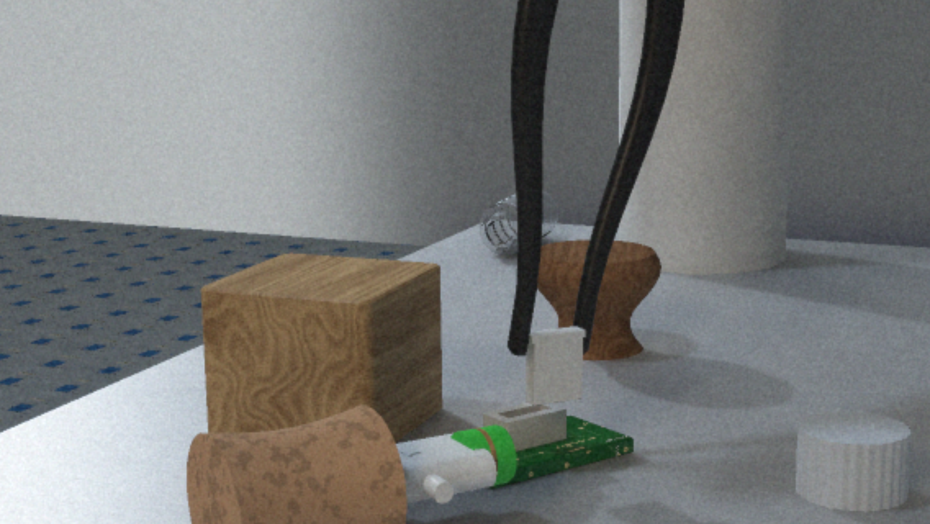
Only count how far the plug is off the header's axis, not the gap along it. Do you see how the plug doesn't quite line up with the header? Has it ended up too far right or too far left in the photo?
It's ended up too far right.

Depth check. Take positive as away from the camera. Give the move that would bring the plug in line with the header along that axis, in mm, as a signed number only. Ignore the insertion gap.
+9

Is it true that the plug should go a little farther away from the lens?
Yes
